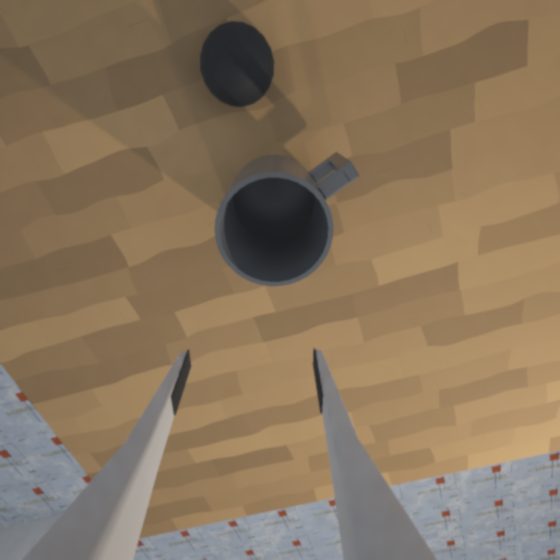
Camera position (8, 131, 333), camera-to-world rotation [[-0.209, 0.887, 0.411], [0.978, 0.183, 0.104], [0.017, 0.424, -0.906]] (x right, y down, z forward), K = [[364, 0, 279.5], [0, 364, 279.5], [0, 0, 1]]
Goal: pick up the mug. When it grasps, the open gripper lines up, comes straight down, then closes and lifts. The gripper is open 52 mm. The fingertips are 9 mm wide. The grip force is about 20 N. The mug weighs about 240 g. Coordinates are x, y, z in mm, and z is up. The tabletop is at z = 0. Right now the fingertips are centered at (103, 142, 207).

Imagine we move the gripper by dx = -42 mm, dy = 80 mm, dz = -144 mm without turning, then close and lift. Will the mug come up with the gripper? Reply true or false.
false
